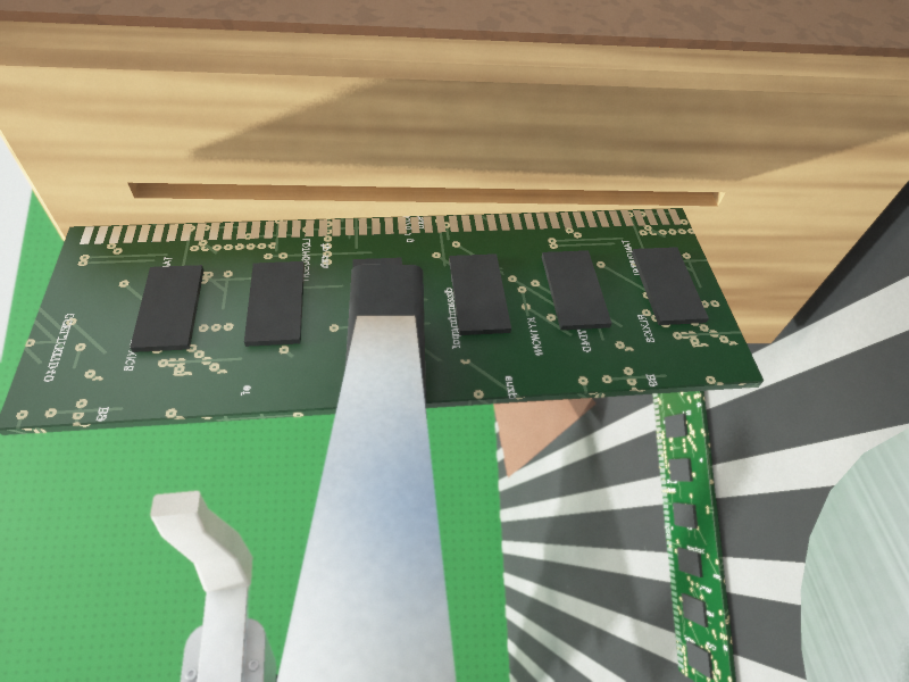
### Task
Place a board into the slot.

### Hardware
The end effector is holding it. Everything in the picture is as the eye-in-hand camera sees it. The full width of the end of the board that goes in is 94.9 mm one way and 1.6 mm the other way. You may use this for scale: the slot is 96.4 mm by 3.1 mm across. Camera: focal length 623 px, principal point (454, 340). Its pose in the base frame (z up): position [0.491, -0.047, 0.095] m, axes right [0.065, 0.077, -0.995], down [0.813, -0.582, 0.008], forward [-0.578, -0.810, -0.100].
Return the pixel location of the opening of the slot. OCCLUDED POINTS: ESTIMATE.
(440, 195)
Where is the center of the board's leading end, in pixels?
(392, 219)
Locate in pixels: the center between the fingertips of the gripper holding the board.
(389, 319)
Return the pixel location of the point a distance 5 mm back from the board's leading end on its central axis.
(393, 242)
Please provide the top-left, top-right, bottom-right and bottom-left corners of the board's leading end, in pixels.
(87, 225), (668, 207), (664, 214), (91, 233)
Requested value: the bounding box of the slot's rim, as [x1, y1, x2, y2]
[134, 182, 719, 206]
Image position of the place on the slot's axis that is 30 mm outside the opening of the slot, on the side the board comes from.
(451, 345)
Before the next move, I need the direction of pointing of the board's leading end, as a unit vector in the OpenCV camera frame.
[-0.11, -0.80, 0.59]
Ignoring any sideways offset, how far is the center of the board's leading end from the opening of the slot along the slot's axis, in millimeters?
5.5 mm
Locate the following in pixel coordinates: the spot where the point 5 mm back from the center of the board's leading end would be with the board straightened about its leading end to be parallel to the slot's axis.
(392, 242)
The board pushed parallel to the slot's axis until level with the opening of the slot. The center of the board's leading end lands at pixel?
(391, 195)
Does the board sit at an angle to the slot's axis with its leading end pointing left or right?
left
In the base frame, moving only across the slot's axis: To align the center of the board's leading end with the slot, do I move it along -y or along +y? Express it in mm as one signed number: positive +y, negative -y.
+0.3
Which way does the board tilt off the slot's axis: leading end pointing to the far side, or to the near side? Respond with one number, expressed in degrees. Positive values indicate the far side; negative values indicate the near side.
+1
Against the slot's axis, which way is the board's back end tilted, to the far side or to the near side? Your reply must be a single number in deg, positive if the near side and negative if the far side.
+1
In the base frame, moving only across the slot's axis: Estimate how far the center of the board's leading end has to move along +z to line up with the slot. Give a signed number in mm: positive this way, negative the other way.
-7.9
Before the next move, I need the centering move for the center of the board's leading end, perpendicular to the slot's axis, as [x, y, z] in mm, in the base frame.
[0.0, 0.3, -7.9]
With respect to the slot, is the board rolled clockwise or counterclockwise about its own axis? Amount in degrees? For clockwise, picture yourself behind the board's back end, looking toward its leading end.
counterclockwise, 1 deg
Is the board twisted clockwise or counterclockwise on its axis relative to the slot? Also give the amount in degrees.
counterclockwise, 1 deg
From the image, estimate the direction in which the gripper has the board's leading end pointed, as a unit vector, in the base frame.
[-1.00, -0.02, 0.04]
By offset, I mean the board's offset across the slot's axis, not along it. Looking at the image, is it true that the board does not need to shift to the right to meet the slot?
No
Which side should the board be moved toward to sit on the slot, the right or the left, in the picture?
right
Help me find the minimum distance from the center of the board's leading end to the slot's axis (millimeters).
7.9 mm
